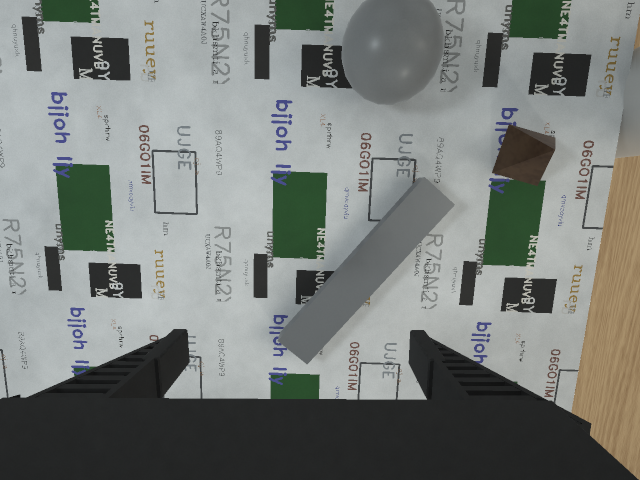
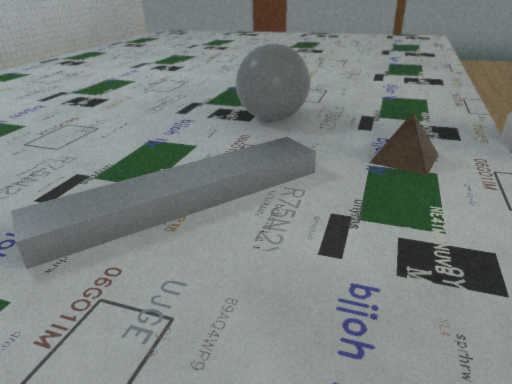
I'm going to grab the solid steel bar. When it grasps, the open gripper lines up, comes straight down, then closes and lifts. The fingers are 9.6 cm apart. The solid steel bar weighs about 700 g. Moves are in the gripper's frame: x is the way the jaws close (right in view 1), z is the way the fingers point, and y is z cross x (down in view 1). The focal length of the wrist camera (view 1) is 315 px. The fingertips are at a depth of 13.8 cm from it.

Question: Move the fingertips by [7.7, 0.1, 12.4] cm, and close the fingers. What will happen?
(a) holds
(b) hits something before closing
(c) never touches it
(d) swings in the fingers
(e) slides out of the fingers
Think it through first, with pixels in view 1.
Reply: Open fingertips: [344, 275] and [461, 275]
Their height above the table: 0.7 cm
Way in: a finger hits the solid steel bar at [337, 273].
Answer: b
